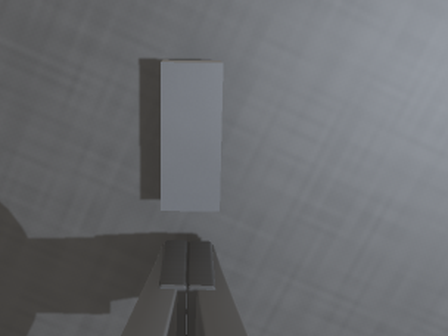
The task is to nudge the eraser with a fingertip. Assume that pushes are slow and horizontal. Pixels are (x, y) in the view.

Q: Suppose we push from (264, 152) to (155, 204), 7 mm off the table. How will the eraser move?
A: It slides, and turns clockwise by about 45° (seen from above).
